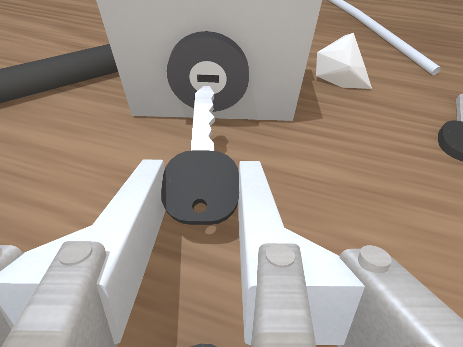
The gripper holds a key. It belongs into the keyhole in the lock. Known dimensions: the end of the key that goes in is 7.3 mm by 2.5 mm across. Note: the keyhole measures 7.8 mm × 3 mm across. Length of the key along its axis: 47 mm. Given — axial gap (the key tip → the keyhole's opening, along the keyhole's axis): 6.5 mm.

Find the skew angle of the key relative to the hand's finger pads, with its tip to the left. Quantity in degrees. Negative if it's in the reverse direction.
0
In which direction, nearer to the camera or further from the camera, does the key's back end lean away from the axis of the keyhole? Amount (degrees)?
14 deg further
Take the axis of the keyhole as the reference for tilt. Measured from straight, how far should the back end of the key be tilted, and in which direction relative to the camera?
14°, toward the camera
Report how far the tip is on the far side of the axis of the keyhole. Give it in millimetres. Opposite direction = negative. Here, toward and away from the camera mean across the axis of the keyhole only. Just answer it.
-0.1
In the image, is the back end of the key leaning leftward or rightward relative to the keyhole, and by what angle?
Rightward, 3°
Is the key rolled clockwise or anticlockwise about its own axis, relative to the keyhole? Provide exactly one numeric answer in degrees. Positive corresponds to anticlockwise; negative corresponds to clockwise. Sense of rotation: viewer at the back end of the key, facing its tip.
0
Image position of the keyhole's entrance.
x=208, y=78
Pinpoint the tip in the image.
x=206, y=88
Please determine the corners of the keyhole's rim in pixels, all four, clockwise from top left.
x=196, y=74, x=218, y=75, x=219, y=82, x=197, y=82
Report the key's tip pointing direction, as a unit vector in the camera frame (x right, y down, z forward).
[0.01, -0.90, 0.43]
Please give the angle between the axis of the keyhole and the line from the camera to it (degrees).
32
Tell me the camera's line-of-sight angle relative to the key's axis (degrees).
48
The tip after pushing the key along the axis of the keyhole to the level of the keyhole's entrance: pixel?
x=208, y=78
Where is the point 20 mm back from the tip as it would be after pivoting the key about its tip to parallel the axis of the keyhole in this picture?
x=201, y=127
